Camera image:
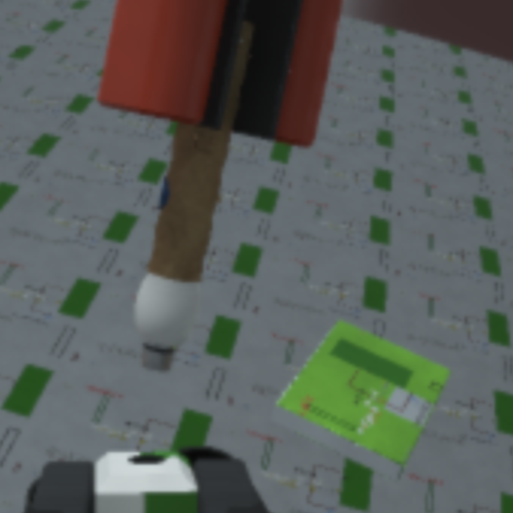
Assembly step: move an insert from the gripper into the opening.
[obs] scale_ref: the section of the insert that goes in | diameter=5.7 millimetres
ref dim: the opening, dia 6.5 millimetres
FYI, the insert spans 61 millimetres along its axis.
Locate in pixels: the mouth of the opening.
(147, 459)

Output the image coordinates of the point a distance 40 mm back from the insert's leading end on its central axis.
(201, 141)

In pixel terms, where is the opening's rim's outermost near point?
(147, 465)

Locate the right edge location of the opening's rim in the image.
(166, 459)

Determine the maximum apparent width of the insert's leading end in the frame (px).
32 px

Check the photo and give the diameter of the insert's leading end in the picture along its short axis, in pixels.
9 px

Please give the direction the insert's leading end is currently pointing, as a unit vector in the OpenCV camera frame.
[-0.19, 0.96, 0.22]

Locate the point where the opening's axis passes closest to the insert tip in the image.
(145, 377)

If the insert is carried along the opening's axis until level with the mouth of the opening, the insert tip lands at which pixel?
(156, 443)

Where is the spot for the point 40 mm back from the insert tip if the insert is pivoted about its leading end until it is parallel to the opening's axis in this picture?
(152, 137)

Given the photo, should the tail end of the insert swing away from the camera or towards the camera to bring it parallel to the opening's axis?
away

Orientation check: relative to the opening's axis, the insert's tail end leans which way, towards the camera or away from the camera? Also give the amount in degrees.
towards, 6°

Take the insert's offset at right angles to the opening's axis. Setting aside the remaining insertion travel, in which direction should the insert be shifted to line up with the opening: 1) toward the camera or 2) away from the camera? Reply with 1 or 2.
1

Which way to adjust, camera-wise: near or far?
Near.

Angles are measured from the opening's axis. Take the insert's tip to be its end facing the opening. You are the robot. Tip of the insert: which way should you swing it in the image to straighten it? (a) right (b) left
a

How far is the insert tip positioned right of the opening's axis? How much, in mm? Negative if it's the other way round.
1.6

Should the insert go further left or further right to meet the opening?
left
